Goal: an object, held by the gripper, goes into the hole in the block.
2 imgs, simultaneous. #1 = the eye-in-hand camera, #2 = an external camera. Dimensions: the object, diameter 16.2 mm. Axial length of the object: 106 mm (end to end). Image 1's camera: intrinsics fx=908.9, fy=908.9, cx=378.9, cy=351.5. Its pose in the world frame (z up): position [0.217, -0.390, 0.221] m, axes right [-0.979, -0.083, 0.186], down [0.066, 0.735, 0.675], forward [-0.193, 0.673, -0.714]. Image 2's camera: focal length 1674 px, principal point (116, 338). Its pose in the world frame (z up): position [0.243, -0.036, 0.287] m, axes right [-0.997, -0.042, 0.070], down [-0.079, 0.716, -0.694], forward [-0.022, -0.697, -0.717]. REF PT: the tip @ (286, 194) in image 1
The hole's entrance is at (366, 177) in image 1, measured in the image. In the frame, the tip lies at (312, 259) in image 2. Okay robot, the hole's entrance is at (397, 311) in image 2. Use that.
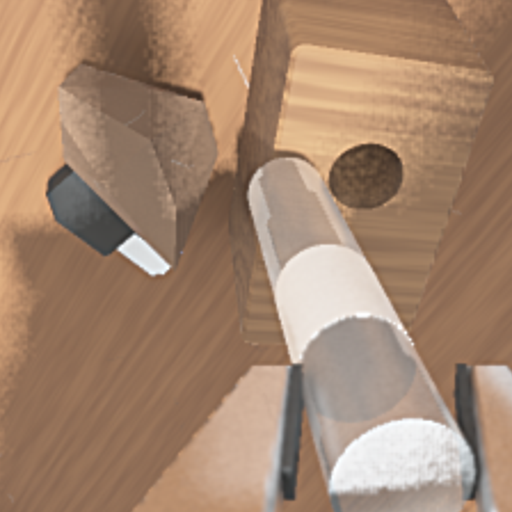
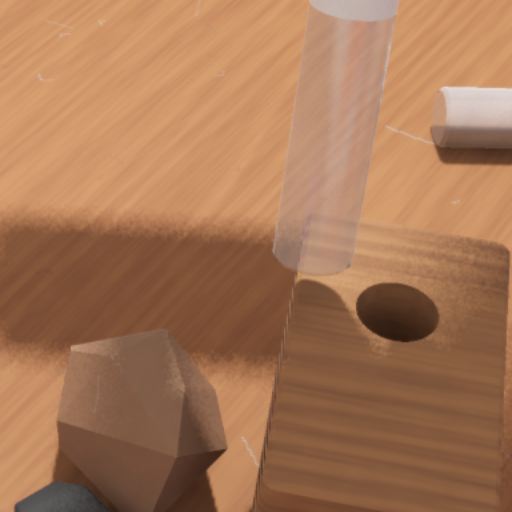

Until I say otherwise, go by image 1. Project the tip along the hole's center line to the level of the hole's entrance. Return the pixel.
(281, 168)

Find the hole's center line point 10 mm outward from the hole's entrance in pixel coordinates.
(374, 202)

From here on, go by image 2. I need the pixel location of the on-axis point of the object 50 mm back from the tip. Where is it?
(350, 21)

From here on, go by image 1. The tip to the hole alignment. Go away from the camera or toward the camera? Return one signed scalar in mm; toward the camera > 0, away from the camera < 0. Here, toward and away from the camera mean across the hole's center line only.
-7.8

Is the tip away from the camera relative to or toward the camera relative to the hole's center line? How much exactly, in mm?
Toward, 7.8 mm

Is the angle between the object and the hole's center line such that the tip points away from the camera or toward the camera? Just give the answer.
Away

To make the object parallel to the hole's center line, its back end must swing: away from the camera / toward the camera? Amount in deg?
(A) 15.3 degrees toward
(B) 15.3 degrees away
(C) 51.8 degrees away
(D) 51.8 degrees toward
B

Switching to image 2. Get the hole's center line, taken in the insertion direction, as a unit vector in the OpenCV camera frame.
[-0.07, 0.69, 0.72]

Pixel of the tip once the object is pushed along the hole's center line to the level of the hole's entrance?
(304, 294)

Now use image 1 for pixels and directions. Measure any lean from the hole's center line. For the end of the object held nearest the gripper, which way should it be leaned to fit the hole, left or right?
left

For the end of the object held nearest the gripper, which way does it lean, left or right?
right

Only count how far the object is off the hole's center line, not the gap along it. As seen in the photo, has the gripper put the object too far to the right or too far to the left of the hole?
It has put it too far to the left.

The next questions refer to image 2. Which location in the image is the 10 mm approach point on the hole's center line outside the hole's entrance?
(406, 276)
